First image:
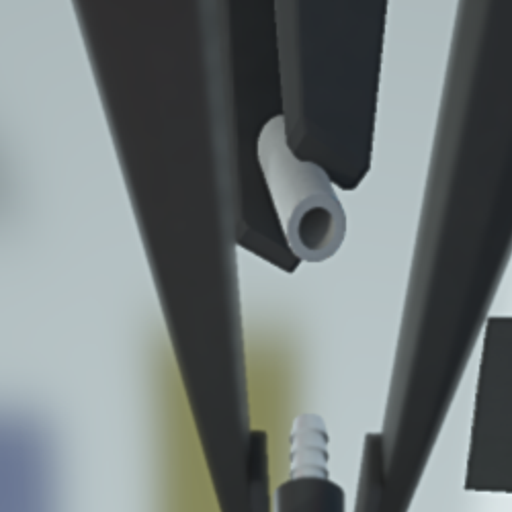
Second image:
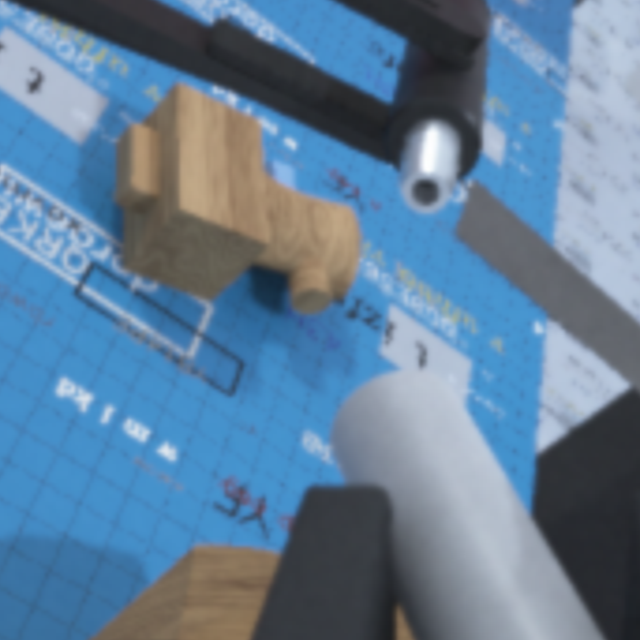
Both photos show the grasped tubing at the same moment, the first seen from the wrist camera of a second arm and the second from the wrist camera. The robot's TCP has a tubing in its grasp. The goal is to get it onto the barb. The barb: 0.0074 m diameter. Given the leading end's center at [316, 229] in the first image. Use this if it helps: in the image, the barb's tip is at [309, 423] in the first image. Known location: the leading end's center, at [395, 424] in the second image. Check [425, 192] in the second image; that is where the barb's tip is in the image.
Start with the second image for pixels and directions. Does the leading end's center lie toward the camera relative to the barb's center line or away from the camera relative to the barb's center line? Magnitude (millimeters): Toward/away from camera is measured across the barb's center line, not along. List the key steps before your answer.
The second image: leading end at [395, 424], barb at [425, 192]
The first image: leading end at [316, 229], barb at [309, 423]
Let g be the gap along the axis, d the offset away from the second image's camera, and s the offset to the right in the second image
s ≈ 0.4 mm
In the second image it looks 21.9 mm out along the axis: 0.44 g + 0.9 d = 21.9
In the first image it looks 36.8 mm out along the axis: 0.82 g - 0.24 d - 0.52 s = 36.8
Solving: g = 45.7 mm, d = 2.0 mm
Answer: away, 2.0 mm
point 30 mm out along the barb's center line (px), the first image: [309, 289]
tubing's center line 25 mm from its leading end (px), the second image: [492, 613]
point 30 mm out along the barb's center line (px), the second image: [406, 318]
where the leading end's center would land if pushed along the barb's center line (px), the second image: [426, 206]
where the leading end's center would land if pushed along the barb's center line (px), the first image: [317, 426]
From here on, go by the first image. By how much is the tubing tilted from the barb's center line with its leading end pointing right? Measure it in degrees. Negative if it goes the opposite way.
10
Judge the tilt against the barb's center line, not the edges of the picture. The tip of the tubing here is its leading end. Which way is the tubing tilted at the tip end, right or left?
Right
